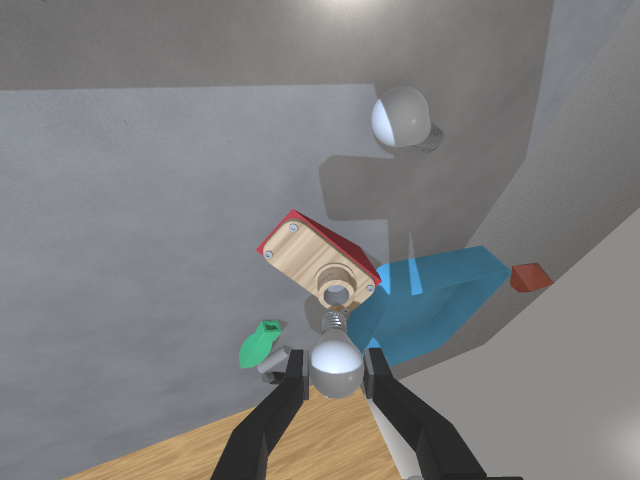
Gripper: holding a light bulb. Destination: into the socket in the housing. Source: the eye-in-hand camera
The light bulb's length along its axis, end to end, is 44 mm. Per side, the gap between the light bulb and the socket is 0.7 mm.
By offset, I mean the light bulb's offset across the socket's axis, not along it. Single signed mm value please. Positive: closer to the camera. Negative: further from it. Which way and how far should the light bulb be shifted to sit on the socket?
9.1
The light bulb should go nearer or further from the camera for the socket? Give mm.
Nearer, 9.1 mm.
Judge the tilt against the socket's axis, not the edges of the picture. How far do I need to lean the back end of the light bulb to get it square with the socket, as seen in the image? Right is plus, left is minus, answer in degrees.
2°
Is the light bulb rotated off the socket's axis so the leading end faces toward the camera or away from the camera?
Toward
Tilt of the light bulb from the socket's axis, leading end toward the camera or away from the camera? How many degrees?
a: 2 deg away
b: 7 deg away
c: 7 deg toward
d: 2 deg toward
d
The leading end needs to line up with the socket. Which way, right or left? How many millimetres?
Right, 2.9 mm
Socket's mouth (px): (336, 295)
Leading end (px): (333, 319)
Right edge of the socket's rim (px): (349, 294)
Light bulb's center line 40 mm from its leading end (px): (337, 385)
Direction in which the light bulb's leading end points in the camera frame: [0.01, -0.47, 0.88]
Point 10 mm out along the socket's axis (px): (337, 306)
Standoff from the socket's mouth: 9.9 mm
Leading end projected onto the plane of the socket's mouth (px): (332, 308)
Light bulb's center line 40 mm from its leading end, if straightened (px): (339, 383)
